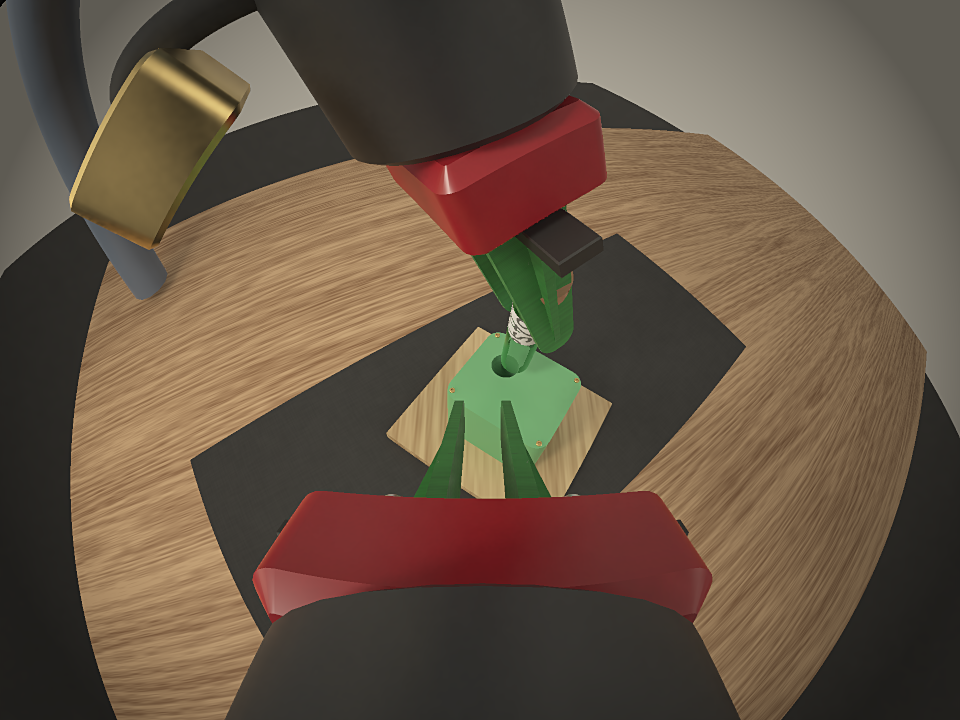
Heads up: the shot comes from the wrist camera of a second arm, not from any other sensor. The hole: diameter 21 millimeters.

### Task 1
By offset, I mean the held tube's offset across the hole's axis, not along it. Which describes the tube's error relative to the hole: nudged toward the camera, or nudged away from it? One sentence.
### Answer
It's nudged toward the camera.
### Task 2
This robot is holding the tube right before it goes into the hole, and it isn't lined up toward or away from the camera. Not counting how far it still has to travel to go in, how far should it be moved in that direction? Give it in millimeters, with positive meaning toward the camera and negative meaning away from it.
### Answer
-8.5 mm
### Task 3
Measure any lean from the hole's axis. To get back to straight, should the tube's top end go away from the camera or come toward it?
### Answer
Away
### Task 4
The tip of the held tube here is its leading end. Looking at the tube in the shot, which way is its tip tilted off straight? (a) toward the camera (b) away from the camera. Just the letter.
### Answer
b
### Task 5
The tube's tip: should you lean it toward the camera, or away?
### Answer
toward
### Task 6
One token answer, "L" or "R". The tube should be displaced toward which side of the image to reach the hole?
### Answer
L
